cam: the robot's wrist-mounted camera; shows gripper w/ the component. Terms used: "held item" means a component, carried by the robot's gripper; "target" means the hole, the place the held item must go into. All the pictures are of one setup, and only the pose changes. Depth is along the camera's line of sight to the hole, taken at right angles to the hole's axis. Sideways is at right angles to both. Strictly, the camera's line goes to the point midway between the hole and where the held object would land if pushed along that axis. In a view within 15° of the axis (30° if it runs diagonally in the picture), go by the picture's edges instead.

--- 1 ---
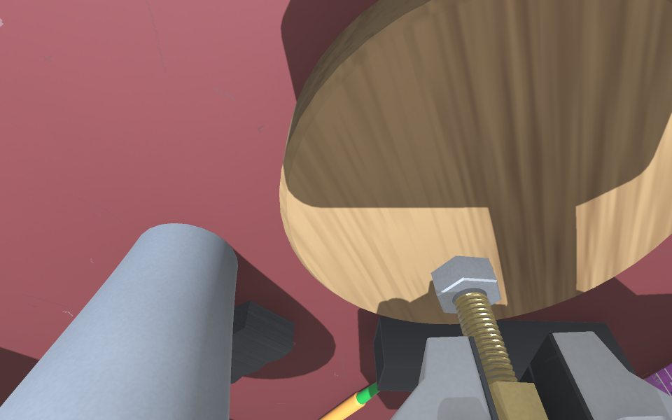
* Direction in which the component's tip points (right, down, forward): [-0.01, -0.67, 0.75]

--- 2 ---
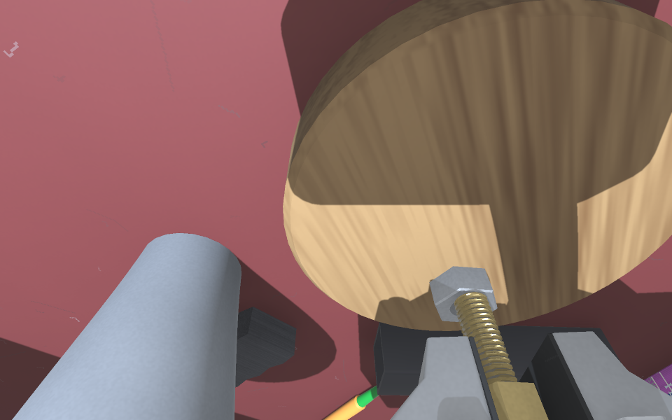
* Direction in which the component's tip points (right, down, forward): [-0.01, -0.67, 0.75]

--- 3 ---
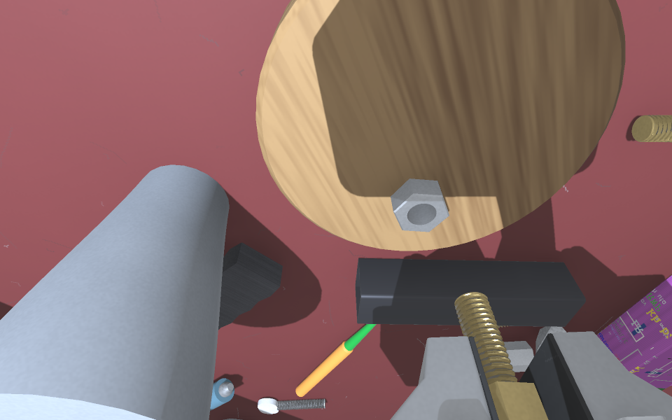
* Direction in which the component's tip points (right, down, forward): [-0.01, -0.67, 0.75]

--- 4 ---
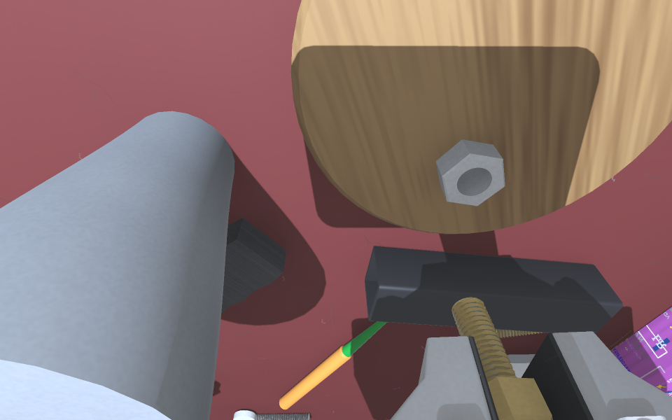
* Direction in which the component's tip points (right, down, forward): [-0.02, -0.57, 0.82]

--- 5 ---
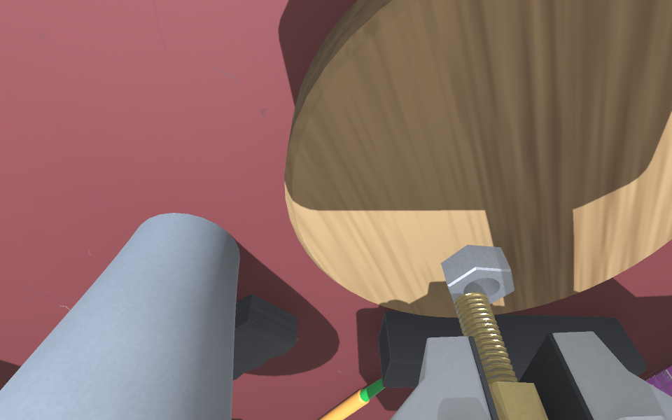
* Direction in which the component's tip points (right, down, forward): [-0.01, -0.67, 0.75]

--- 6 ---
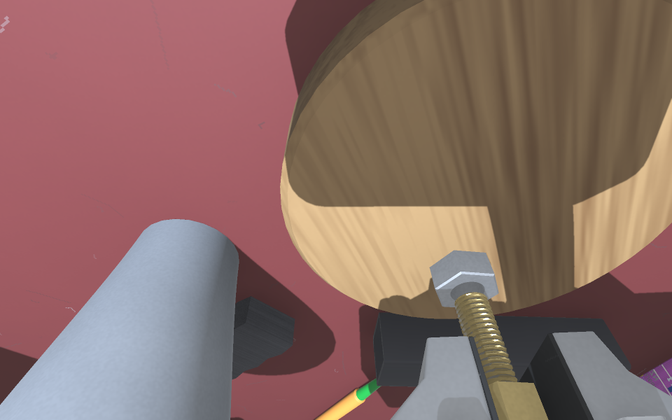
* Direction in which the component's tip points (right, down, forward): [-0.01, -0.66, 0.75]

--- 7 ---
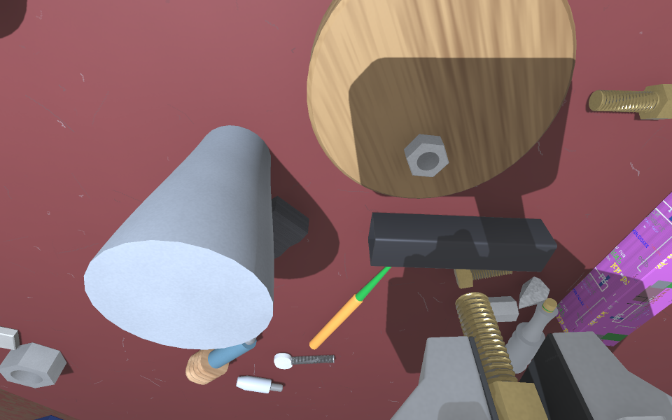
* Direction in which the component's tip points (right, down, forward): [0.00, -0.66, 0.75]
